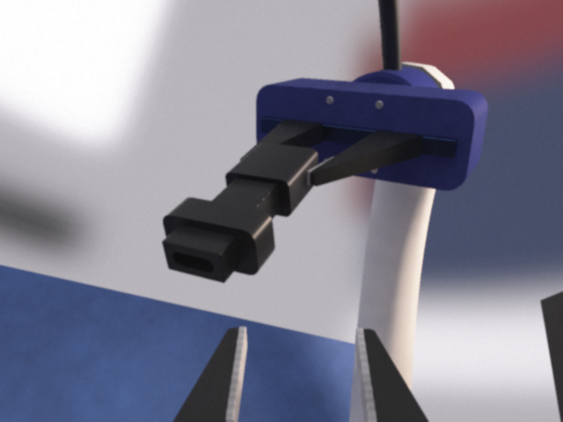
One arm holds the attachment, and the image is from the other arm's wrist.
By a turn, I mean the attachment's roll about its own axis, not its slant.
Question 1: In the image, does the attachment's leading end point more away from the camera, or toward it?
Toward
